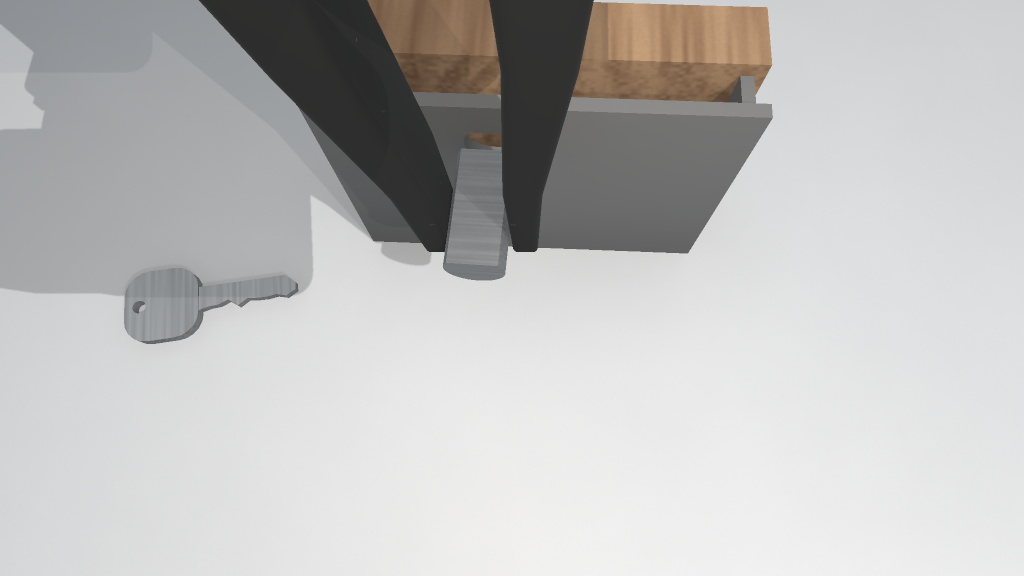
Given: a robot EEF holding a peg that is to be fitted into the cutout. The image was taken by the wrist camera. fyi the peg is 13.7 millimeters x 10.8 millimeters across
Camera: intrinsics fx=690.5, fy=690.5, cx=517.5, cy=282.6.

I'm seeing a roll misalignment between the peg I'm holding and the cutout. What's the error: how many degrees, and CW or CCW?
3° CCW
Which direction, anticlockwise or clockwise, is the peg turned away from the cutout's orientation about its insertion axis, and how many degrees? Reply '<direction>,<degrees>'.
anticlockwise,3
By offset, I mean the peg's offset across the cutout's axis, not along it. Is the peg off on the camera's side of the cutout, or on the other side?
the other side
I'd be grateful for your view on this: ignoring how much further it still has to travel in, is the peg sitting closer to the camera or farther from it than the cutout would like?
farther
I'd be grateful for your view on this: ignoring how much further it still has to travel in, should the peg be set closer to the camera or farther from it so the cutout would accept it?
closer
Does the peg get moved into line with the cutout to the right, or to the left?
right
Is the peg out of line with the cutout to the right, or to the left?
left
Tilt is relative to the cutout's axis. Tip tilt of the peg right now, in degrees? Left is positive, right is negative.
-3°
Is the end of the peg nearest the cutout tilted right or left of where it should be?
right
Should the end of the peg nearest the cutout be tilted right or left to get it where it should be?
left
